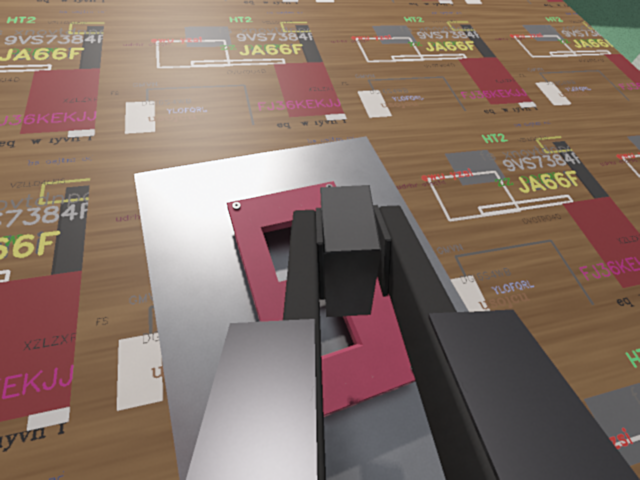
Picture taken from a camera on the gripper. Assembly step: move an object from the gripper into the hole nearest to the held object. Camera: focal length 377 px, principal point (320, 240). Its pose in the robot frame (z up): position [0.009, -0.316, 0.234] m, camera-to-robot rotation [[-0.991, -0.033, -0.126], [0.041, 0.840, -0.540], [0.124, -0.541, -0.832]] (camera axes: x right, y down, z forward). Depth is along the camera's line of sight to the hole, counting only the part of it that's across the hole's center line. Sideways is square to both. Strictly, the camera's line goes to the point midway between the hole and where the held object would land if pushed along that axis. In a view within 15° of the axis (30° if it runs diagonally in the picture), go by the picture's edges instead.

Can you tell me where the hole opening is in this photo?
(329, 320)
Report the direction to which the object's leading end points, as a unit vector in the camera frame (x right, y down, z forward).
[0.03, 0.62, 0.78]
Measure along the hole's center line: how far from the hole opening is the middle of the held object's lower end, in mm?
43 mm
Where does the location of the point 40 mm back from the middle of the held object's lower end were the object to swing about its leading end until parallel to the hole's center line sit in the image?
(365, 235)
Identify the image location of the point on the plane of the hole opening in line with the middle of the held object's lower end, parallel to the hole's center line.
(331, 319)
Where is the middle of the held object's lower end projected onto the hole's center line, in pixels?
(343, 285)
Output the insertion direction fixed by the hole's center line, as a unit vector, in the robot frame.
[0.00, 0.00, -1.00]
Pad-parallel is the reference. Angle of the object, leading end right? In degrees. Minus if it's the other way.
0
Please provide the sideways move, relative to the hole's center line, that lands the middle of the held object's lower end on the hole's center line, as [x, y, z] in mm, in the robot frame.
[1.0, 0.1, 0.0]
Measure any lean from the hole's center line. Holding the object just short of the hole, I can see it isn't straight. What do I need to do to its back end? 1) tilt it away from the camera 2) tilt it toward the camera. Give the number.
2
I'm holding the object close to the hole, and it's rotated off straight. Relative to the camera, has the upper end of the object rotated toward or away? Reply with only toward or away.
away
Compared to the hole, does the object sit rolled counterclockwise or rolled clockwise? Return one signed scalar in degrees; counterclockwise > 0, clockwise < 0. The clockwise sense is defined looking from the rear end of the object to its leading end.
-18
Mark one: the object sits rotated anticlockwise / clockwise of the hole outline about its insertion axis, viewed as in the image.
clockwise
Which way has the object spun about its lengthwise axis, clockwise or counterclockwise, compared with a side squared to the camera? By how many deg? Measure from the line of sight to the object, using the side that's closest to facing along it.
Counterclockwise, 7 degrees
